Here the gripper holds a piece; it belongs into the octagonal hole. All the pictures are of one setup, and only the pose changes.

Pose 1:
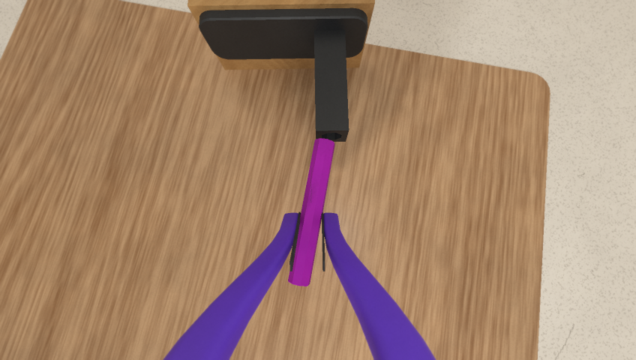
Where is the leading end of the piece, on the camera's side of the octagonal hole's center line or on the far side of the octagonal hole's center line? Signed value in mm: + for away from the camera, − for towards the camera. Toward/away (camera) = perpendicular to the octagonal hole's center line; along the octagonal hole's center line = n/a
-3
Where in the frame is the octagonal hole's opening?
(331, 136)

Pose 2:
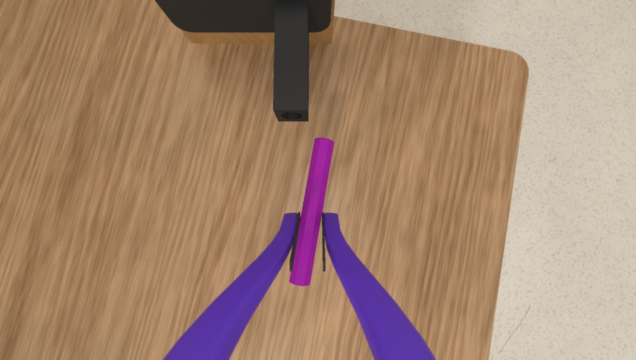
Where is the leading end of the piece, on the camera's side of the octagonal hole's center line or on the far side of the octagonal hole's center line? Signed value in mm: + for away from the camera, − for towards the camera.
-1
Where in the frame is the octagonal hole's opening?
(291, 115)

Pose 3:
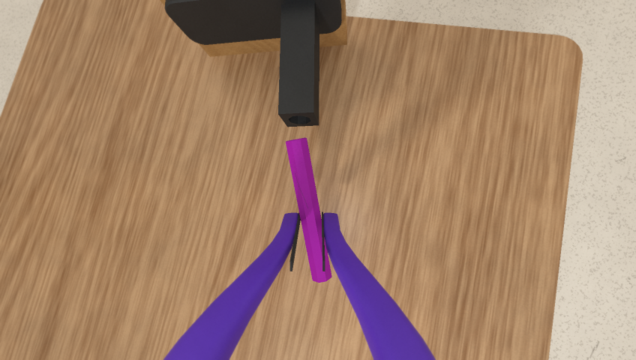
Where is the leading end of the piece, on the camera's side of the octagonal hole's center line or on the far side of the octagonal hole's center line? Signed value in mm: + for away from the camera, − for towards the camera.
-2
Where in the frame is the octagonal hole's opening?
(299, 120)

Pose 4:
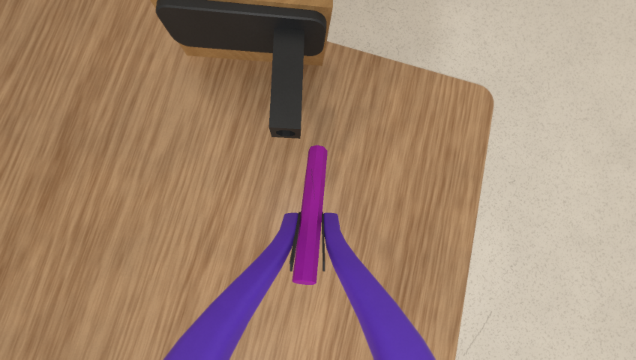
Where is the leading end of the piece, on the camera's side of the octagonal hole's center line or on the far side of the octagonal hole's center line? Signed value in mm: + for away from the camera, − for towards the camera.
3
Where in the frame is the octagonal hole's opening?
(285, 133)

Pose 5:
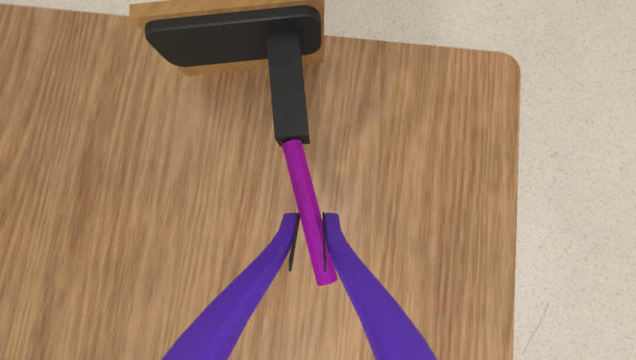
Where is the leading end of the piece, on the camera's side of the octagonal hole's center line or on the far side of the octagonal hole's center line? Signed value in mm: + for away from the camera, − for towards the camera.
-1
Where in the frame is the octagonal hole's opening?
(293, 141)

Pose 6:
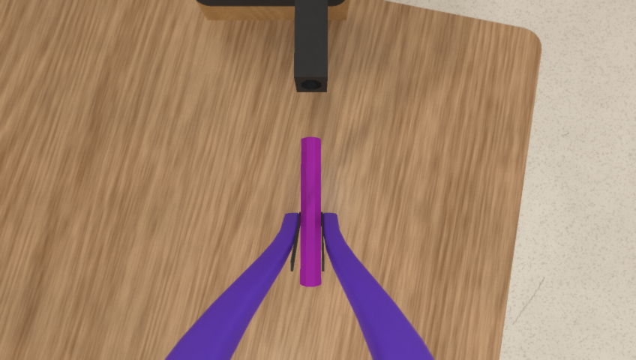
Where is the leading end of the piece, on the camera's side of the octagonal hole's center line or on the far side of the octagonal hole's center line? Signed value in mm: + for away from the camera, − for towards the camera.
0
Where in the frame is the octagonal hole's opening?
(311, 84)
